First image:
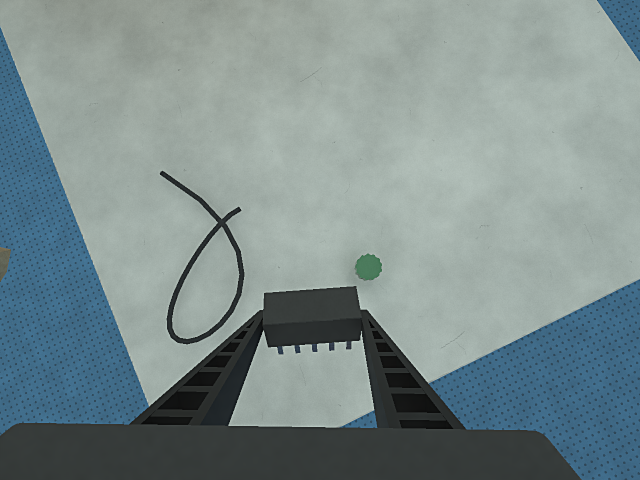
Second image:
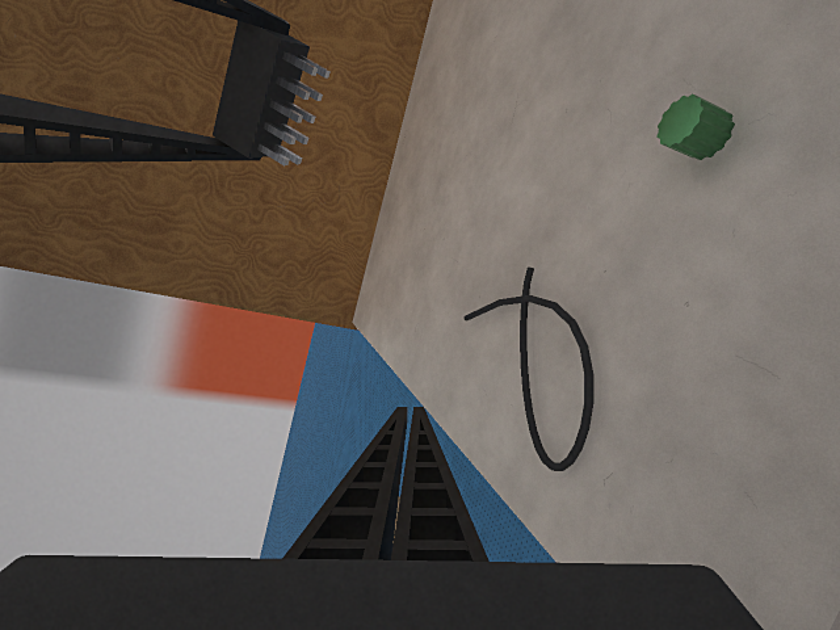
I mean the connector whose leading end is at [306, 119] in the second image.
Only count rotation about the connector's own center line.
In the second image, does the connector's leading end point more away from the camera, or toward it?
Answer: toward
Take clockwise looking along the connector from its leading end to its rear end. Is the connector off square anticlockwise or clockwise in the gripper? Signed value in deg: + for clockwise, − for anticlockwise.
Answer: 5
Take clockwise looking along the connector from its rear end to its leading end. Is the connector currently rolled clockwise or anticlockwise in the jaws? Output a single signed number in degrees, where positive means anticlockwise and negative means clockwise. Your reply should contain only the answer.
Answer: 5
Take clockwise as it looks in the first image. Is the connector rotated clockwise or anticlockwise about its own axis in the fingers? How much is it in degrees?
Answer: 5 degrees anticlockwise
